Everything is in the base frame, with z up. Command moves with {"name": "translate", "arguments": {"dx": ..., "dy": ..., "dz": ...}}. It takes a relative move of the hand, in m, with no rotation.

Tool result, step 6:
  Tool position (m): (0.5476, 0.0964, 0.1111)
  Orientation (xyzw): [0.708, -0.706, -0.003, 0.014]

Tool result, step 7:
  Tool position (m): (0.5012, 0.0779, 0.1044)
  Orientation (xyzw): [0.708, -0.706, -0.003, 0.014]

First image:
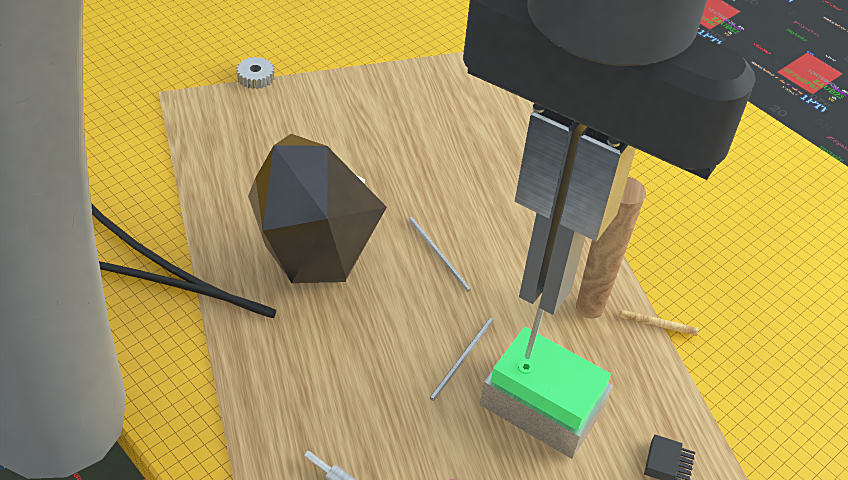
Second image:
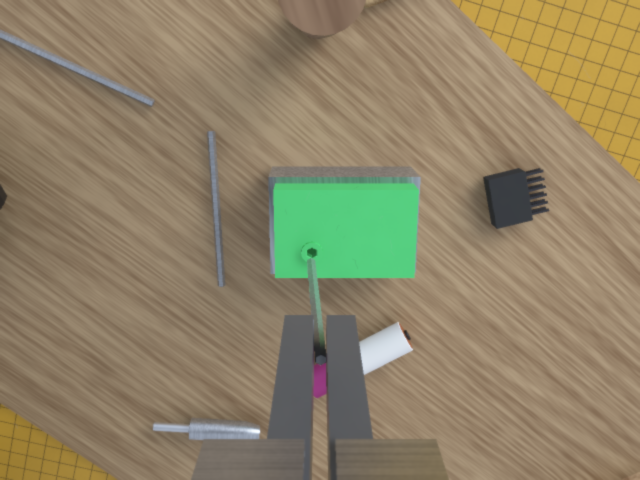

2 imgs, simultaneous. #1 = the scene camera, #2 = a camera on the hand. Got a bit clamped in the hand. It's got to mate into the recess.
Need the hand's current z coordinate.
0.1044
